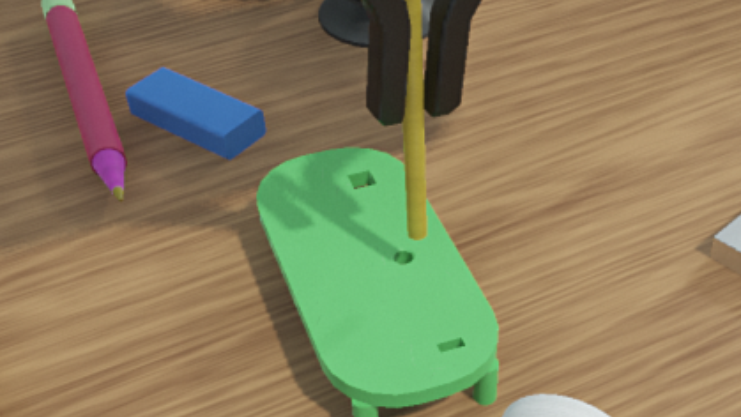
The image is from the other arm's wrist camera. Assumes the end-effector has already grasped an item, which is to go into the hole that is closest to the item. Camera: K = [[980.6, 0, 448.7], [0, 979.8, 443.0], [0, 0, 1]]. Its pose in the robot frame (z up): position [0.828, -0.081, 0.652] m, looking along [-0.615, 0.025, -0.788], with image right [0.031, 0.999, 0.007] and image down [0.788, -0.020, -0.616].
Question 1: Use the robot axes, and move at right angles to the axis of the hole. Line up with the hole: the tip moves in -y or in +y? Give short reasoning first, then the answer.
Move right ≈ -3.2 mm, along [-0.01, 1.00, 0.00]
Move away from the camera ≈ 4.7 mm, along [-1.00, -0.01, 0.00]
y: -3.2 × 1.0 + 4.7 × -0.01 = -3.2 mm
Answer: -y

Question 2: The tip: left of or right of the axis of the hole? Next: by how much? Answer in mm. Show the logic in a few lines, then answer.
Tip at x=417, y=233, hole at x=403, y=256
Gap along the axis ≈ 10.1 mm
Pushed straight in, it lands at x=418, y=270
Its miss has a component of 14.5 px right
Scale that way ≈ 4.55 px/mm
Offset = 14.5 / 4.55 = 3.2 mm
Answer: Right, 3.2 mm

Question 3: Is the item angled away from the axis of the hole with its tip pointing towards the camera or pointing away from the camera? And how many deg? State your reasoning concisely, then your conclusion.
Tip at x=417, y=233
30 mm back along its center line: x=412, y=105
If it were straight, that would be at x=414, y=107
The difference has a component of 1.8 px away from the camera
At about 3.09 px/mm, that's 1.8 / 3.09 = 0.6 mm
Its tail end leans asin(0.6 / 30) = 1° that way, so its tip points towards the camera
Answer: Towards, 1 degree

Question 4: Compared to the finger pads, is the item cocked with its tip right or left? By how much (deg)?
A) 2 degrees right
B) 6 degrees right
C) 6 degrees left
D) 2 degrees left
B

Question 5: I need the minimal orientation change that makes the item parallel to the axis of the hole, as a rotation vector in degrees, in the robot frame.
[-1, 1, 0]

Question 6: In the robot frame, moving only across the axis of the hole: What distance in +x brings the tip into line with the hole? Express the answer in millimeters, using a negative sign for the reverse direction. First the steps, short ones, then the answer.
Move right ≈ -3.2 mm, along [-0.01, 1.00, 0.00]
Move away from the camera ≈ 4.7 mm, along [-1.00, -0.01, 0.00]
x: -3.2 × -0.01 + 4.7 × -1.0 = -4.7 mm
Answer: -4.7

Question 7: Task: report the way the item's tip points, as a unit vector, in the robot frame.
[0.02, 0.01, -1.00]

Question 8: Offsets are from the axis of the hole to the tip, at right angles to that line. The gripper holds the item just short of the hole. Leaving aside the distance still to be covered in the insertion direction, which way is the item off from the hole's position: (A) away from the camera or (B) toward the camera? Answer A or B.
B

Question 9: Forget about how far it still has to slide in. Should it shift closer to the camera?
No
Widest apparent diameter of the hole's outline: 20 px
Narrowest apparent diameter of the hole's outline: 13 px
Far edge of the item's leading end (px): x=416, y=227
